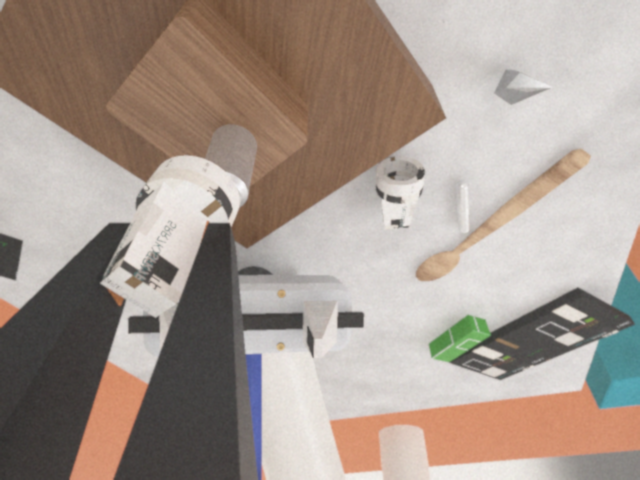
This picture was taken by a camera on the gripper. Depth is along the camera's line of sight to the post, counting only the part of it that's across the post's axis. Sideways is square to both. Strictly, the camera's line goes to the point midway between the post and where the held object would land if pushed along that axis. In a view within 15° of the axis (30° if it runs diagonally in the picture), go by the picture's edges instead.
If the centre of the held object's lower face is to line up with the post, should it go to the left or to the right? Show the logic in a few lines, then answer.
Leading end at (197, 193), post at (221, 195)
Gap along the axis ≈ 7.3 mm
Pushed straight on, it lands at (201, 180)
Its miss has a component of 22.8 px to the left
Scale that way ≈ 2.98 px/mm
Offset = 22.8 / 2.98 = 7.7 mm
=> right
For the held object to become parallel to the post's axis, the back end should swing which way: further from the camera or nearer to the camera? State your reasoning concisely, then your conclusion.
Leading end at (197, 193)
30 mm back along its center line: (161, 254)
If it were straight, that would be at (174, 264)
The difference has a component of 5.3 px nearer to the camera
At about 2.18 px/mm, that's 5.3 / 2.18 = 2.4 mm
Its back end leans asin(2.4 / 30) = 5° that way, so its leading end points further from the camera
=> further
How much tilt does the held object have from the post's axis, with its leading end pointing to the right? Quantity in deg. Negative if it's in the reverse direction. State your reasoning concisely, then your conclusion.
Leading end at (197, 193)
30 mm back along its center line: (161, 254)
If it were straight, that would be at (174, 264)
The difference has a component of 14.5 px to the left
At about 3.86 px/mm, that's 14.5 / 3.86 = 3.8 mm
Its back end leans asin(3.8 / 30) = 7° that way, so its leading end points to the right
=> 7
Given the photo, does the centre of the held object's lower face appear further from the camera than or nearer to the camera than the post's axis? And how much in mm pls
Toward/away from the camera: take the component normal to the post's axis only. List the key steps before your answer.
Leading end at (197, 193), post at (221, 195)
Gap along the axis ≈ 7.3 mm
Pushed straight on, it lands at (201, 180)
Its miss has a component of 8.6 px nearer to the camera
Scale that way ≈ 2.12 px/mm
Offset = 8.6 / 2.12 = 4.1 mm
=> 4.1 mm nearer
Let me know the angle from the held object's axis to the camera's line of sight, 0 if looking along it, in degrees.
40
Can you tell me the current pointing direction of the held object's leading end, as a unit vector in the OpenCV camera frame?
[0.08, -0.64, 0.76]
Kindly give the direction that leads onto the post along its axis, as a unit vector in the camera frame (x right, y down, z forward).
[0.00, -0.74, 0.68]
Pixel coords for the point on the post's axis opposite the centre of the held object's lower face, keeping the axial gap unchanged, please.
(217, 209)
